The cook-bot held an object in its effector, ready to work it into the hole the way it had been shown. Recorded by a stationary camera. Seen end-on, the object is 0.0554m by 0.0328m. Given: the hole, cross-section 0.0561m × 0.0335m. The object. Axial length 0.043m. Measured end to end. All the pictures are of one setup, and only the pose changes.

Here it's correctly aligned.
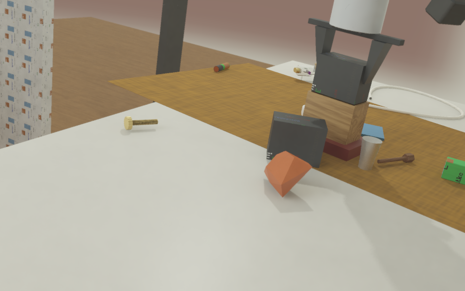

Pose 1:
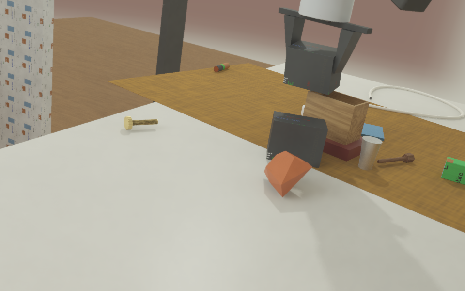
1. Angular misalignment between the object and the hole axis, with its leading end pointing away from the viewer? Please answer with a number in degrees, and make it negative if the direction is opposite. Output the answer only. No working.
8.2

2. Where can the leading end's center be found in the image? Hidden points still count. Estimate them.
[311, 84]

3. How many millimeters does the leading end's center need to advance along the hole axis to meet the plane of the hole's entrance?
7 mm

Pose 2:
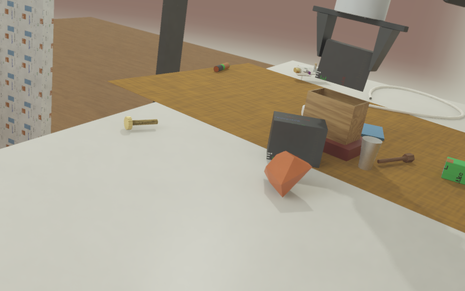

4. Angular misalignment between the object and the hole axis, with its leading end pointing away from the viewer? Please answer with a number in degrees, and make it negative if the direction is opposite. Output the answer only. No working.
-4.7

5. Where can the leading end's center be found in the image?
[339, 82]

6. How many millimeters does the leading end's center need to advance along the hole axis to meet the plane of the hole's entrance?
14 mm

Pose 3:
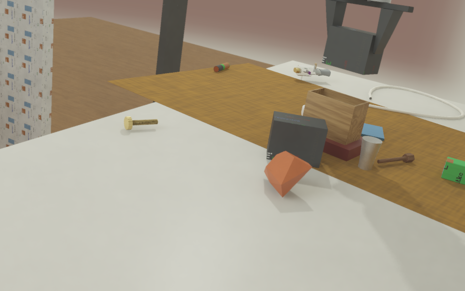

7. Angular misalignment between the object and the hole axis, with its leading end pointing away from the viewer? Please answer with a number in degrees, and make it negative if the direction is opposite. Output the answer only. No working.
-2.5

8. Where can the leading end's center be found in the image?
[349, 68]

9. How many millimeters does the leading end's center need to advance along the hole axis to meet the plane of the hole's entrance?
31 mm
